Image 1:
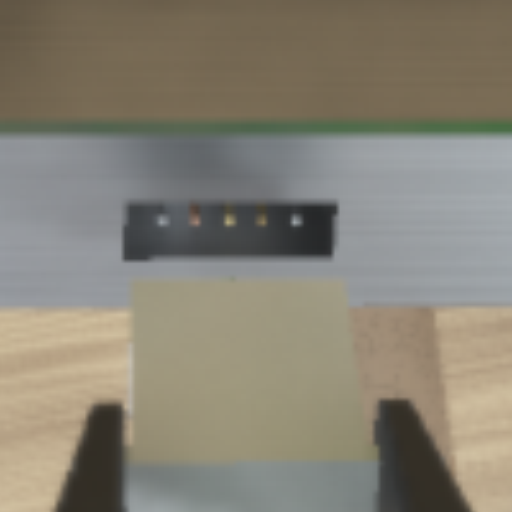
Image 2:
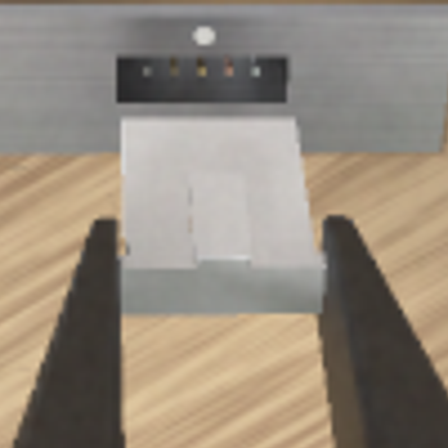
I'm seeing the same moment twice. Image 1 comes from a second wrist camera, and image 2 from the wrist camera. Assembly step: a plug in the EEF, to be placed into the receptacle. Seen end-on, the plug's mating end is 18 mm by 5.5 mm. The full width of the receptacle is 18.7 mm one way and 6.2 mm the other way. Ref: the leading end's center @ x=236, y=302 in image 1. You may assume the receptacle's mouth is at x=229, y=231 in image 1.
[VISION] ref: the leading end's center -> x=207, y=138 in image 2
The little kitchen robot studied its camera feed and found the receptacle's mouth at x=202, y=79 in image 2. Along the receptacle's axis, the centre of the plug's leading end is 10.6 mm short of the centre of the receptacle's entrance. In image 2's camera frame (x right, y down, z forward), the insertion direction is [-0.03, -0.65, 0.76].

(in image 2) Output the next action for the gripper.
It's lined up and straight, so guide it straight in.
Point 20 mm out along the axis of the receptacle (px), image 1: x=242, y=371
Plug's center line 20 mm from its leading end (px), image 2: x=219, y=261
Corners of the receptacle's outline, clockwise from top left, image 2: x=117, y=56, x=289, y=56, x=286, y=102, x=116, y=103
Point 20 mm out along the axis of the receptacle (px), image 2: x=212, y=193
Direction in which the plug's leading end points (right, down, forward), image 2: [-0.03, -0.65, 0.76]
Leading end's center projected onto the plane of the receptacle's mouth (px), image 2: x=202, y=80
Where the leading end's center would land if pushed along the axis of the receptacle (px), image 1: x=229, y=230
